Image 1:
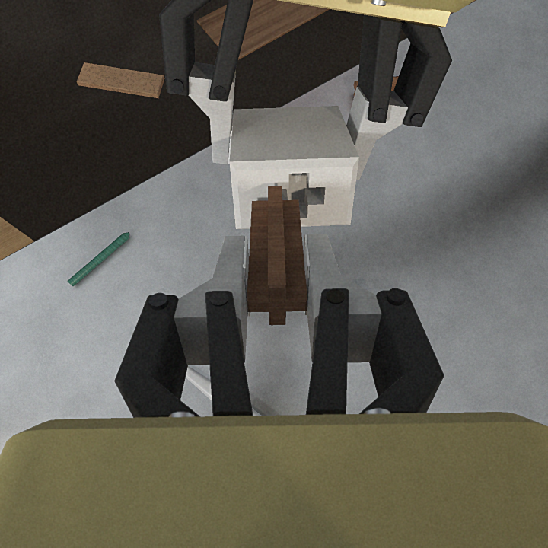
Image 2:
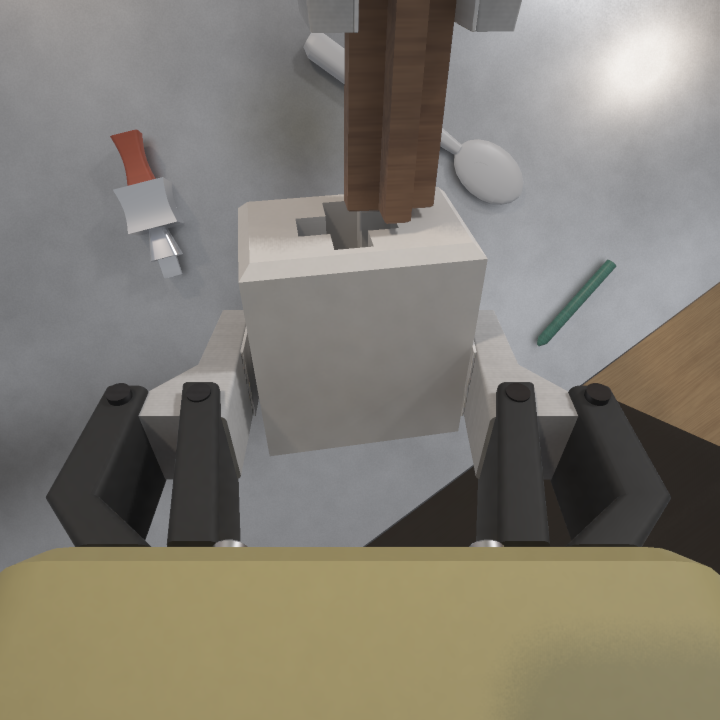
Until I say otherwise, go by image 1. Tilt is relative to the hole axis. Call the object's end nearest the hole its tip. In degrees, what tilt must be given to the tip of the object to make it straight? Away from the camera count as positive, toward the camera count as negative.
+2°
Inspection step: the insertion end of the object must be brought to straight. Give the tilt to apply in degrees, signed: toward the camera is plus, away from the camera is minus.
-2°
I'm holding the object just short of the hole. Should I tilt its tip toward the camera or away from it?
Away from the camera.
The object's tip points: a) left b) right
b
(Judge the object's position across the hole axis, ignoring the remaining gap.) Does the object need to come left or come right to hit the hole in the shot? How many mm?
Right, 8.9 mm
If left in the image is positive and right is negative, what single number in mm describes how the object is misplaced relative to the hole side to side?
+8.9 mm
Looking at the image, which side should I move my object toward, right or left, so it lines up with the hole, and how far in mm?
Right, 8.9 mm
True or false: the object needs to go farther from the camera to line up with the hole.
False
